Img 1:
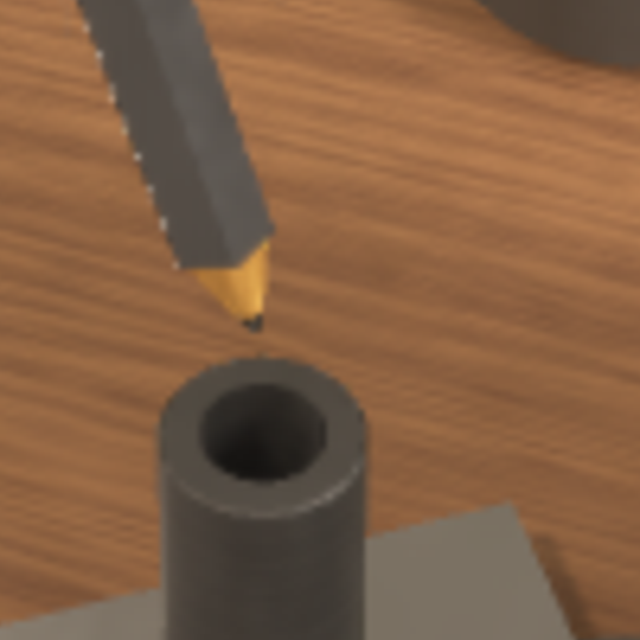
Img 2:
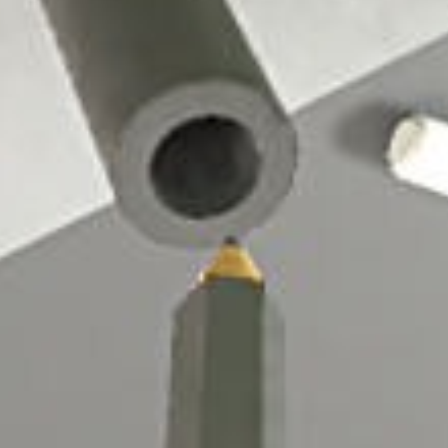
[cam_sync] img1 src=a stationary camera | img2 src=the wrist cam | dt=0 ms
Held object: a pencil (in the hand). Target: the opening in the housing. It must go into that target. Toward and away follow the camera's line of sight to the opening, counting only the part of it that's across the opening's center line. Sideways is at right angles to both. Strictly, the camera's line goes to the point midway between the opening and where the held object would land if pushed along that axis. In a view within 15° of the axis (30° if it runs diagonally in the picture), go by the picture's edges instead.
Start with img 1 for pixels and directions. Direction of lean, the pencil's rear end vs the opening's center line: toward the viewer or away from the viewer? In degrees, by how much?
0 degrees
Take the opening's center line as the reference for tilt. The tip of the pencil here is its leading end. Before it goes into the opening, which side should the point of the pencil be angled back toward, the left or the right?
It should be angled back toward the left.
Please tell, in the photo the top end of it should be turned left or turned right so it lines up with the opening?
right
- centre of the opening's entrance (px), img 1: (262, 432)
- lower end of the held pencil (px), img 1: (255, 329)
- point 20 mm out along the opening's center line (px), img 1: (262, 272)
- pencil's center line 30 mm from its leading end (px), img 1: (163, 78)
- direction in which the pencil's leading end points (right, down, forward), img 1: [0.28, 0.64, 0.72]
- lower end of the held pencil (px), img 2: (231, 240)
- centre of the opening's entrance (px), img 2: (206, 167)
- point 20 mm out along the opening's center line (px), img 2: (255, 277)
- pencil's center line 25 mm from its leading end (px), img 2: (227, 405)
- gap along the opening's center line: 13 mm
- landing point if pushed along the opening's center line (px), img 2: (199, 170)
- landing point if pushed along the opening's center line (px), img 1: (255, 433)
